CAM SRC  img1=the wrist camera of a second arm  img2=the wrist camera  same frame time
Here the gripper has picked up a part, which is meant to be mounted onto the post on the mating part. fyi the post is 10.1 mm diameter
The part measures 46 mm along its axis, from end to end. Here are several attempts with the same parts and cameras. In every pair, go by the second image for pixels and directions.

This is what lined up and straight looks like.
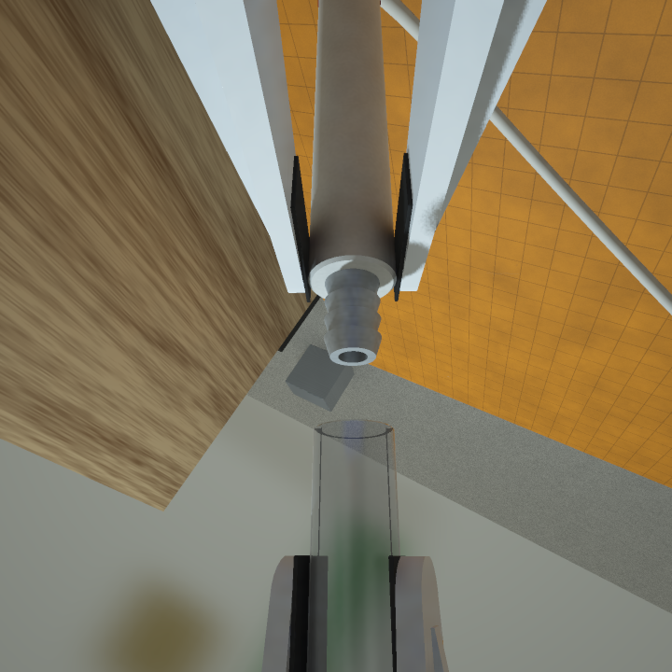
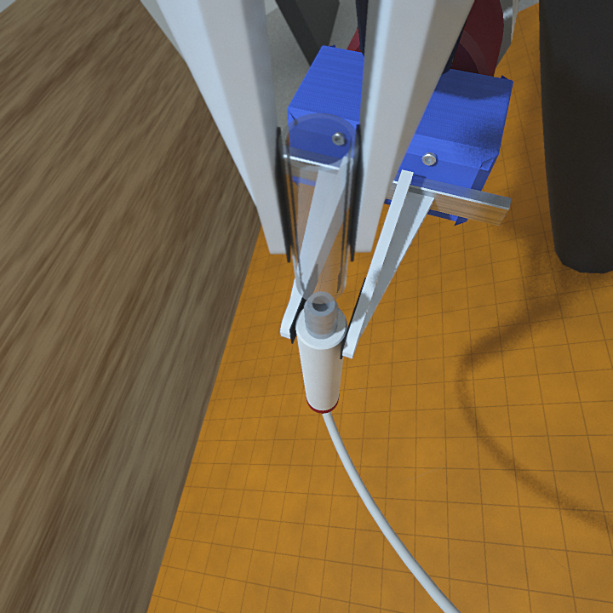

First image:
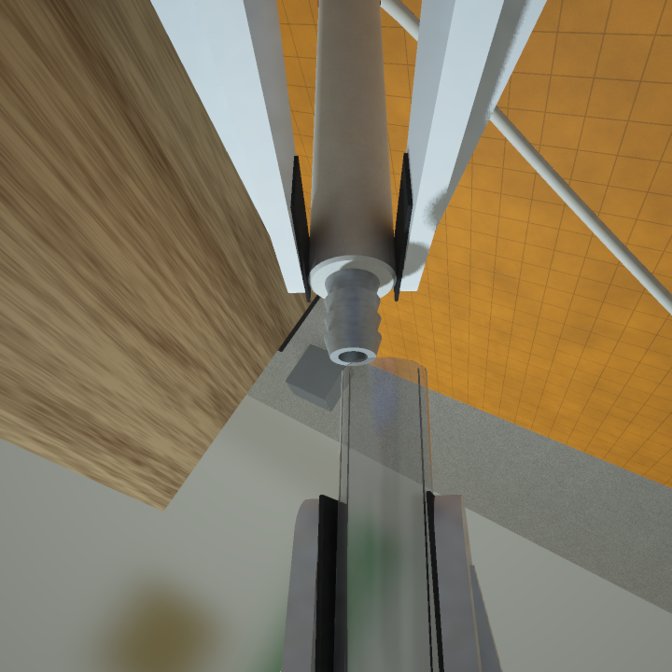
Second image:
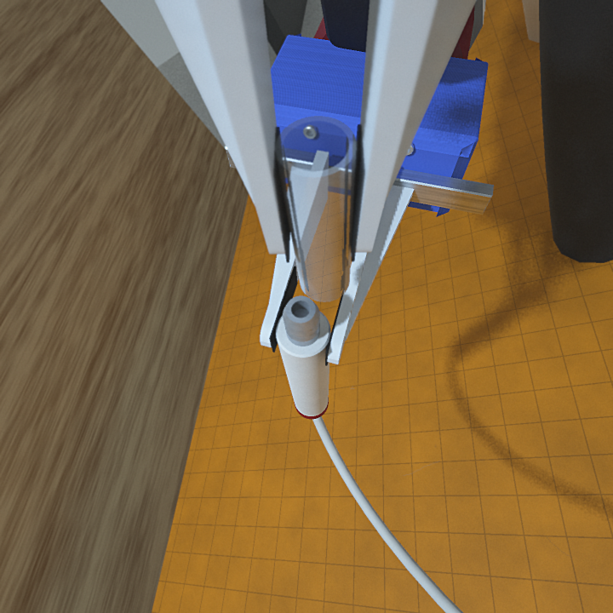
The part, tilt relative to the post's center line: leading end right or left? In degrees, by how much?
Right, 2 degrees
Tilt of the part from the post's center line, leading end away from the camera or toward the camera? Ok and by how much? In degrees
Away, 1 degree
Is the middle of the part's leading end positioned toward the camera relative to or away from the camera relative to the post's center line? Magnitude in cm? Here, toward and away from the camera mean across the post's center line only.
Away, 0.5 cm
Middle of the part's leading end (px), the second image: [324, 279]
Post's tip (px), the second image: [300, 309]
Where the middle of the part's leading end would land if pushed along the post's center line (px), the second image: [324, 289]

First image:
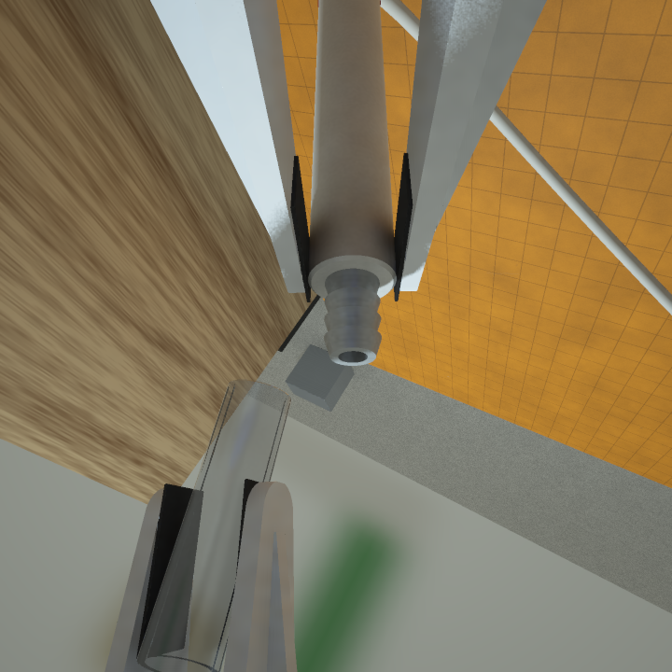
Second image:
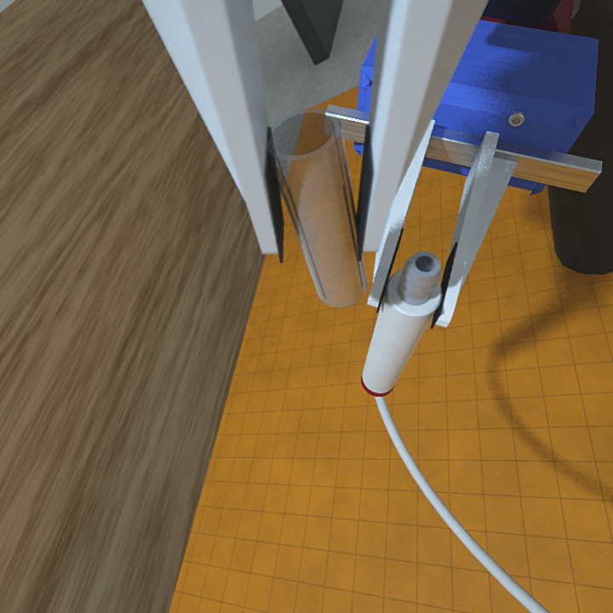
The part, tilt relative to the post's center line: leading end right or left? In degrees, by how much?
Right, 11 degrees
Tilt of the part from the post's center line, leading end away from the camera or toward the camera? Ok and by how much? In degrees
Toward, 2 degrees
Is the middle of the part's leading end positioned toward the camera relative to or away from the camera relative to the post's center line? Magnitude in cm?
Toward, 1.3 cm
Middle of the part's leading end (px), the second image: [342, 286]
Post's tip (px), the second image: [425, 263]
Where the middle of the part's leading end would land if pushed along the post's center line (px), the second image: [341, 289]
